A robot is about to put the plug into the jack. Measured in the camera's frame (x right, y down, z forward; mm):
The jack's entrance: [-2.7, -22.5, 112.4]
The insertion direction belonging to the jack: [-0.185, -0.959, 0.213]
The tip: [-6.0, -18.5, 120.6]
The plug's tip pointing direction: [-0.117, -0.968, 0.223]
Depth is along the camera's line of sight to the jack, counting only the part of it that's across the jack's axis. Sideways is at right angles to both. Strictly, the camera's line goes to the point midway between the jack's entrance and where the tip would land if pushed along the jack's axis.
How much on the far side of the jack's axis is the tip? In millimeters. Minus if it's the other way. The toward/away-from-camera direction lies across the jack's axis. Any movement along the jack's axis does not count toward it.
9

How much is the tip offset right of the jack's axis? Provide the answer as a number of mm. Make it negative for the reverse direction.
-4

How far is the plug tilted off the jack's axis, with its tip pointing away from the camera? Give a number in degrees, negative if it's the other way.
1

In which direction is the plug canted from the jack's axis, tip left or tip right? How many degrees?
Right, 4°
